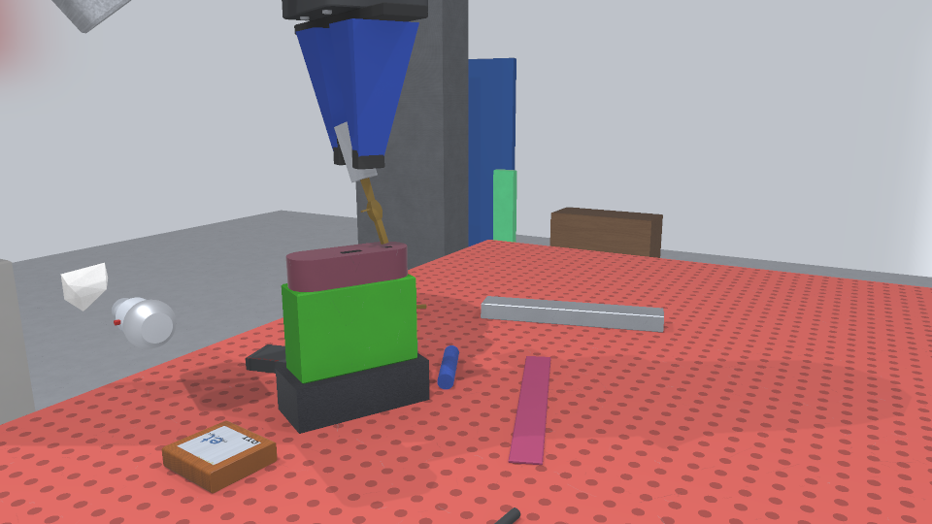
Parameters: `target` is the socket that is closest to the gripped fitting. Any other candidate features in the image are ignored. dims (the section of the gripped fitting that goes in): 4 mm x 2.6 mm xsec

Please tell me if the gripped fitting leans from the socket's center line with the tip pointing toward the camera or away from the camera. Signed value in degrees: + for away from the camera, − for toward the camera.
-10

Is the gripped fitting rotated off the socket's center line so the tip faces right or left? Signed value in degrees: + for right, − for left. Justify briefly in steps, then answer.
Tip at (385, 243)
50 mm back along its center line: (359, 161)
If it were straight, that would be at (382, 157)
The difference has a component of 23.8 px left
At about 1.76 px/mm, that's 23.8 / 1.76 = 13.5 mm
Its top leans asin(13.5 / 50) = 16° that way, so its tip points right
Final answer: 16

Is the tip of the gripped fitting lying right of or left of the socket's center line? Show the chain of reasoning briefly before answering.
Tip at (385, 243), socket at (388, 247)
Gap along the axis ≈ 2.5 mm
Pushed straight in, it lands at (385, 247)
Its miss has a component of 3.3 px left
Scale that way ≈ 1.71 px/mm
Offset = 3.3 / 1.71 = 1.9 mm
Final answer: left

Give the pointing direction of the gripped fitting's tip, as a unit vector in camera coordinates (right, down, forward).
[0.29, 0.95, 0.10]

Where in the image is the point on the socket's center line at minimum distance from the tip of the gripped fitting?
(388, 242)

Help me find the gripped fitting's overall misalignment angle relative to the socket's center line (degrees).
18
